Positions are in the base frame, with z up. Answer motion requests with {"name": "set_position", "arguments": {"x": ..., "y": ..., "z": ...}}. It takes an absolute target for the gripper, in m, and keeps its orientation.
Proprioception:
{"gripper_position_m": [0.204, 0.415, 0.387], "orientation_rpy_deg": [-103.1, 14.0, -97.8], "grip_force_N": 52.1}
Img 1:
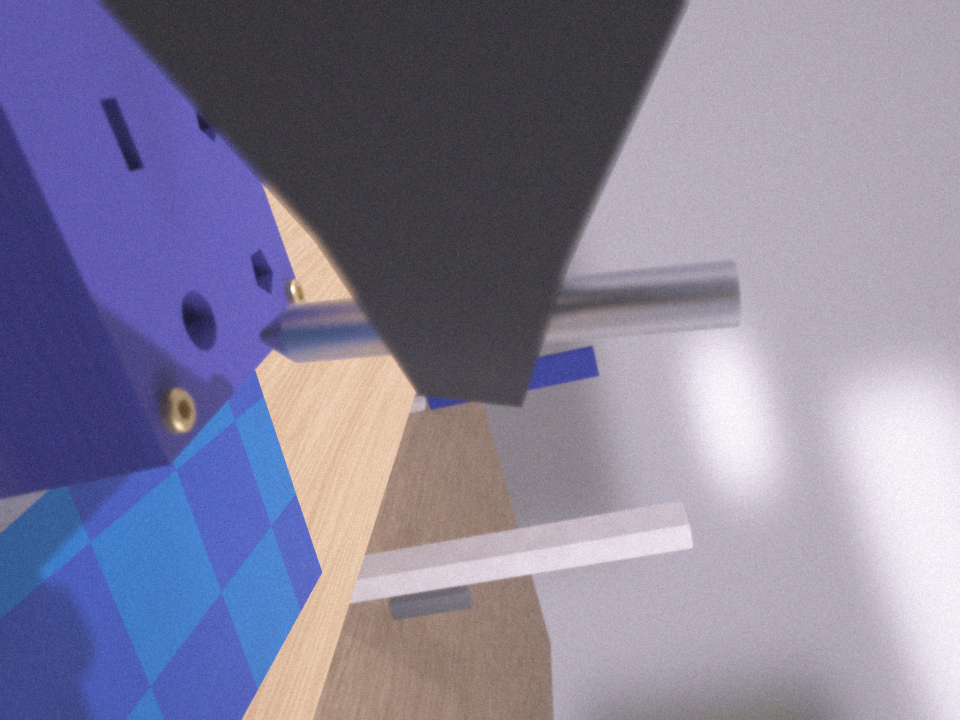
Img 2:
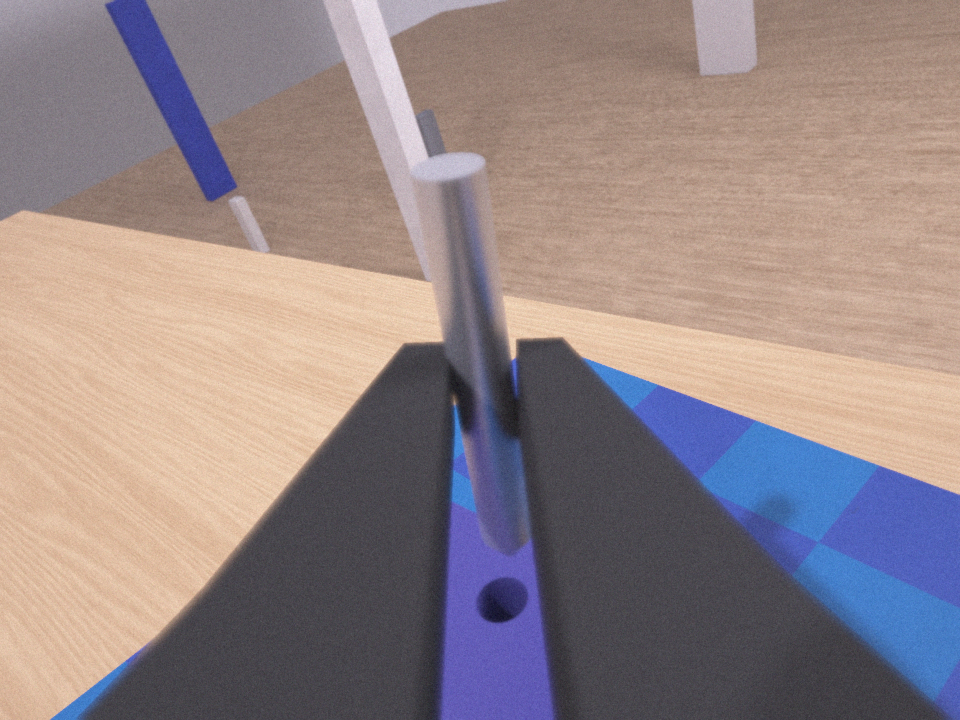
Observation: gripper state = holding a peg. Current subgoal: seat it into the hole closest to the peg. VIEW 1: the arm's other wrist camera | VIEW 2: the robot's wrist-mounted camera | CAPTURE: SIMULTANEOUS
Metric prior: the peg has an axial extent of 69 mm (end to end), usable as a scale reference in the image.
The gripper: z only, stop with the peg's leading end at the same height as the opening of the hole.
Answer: {"name": "set_position", "arguments": {"x": 0.204, "y": 0.415, "z": 0.377}}

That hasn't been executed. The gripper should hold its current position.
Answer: {"name": "set_position", "arguments": {"x": 0.204, "y": 0.415, "z": 0.387}}
